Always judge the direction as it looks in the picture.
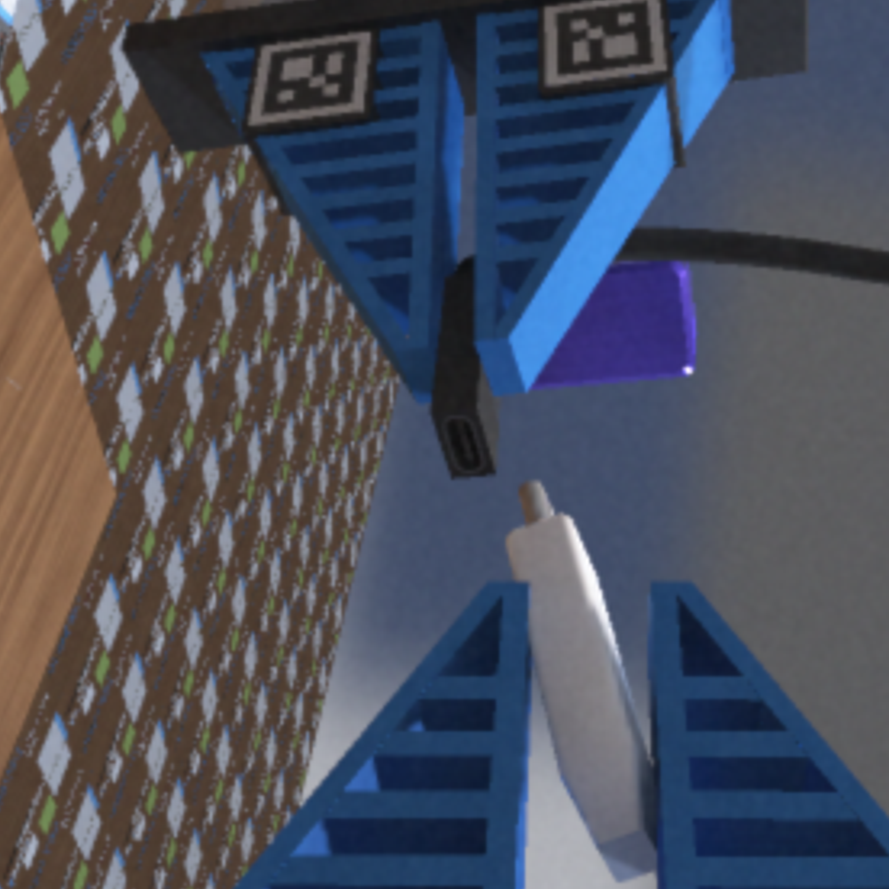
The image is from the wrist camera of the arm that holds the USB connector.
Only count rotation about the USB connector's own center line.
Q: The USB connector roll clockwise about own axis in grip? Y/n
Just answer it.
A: No
